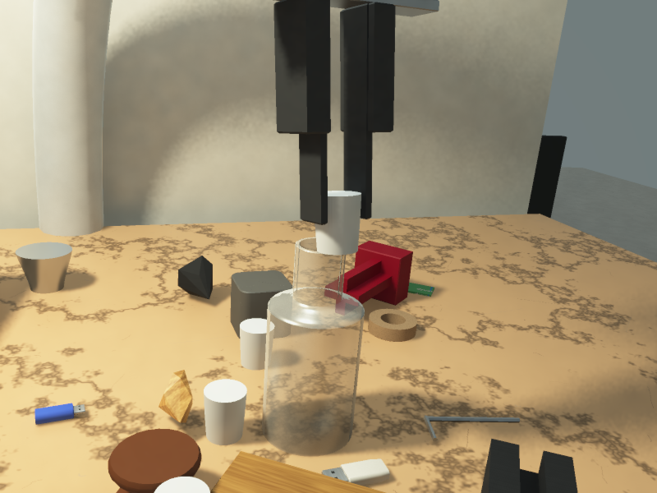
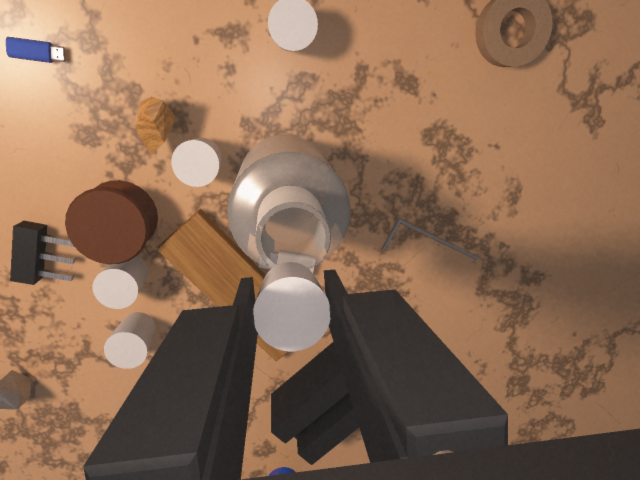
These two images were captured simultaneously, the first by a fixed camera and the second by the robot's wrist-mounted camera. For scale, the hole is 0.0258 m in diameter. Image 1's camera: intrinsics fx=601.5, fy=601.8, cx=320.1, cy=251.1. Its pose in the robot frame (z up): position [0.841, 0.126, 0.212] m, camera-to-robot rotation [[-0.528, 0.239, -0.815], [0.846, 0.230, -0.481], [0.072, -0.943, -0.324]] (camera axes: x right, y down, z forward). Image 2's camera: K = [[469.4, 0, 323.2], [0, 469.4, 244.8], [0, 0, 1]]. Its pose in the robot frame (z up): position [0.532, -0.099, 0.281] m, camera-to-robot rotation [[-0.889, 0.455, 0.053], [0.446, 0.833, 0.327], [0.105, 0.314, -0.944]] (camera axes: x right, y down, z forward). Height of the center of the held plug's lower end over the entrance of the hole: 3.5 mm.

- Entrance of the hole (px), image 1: (321, 244)
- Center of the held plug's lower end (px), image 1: (337, 250)
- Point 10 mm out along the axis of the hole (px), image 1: (322, 228)
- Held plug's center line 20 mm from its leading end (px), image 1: (337, 215)
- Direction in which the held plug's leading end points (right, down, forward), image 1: [0.01, 0.98, 0.21]
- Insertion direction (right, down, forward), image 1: [-0.07, 0.94, 0.32]
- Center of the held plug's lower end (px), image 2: (289, 289)
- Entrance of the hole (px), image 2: (293, 238)
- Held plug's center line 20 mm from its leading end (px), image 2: (291, 304)
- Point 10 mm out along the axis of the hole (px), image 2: (294, 246)
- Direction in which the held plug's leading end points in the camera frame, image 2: [-0.09, -0.18, 0.98]
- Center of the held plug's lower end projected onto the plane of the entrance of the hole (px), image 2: (289, 286)
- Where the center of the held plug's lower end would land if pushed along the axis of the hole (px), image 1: (336, 256)
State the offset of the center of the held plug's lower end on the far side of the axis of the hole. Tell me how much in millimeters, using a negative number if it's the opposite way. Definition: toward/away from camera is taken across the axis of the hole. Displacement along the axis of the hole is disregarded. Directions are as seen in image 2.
+20
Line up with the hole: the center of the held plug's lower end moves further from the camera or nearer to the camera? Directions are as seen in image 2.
Nearer
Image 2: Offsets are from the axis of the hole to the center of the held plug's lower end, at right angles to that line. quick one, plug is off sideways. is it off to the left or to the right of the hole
to the left
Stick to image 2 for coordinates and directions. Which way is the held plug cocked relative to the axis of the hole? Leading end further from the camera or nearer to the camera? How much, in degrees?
8° further
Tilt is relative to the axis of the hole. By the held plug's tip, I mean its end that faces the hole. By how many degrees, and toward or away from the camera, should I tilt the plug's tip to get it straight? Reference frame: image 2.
8 degrees, toward the camera.
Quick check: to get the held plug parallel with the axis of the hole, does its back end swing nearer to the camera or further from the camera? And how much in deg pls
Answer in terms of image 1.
6° nearer
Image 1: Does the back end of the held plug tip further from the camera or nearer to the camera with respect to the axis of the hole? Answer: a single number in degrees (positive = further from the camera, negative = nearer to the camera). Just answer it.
+6
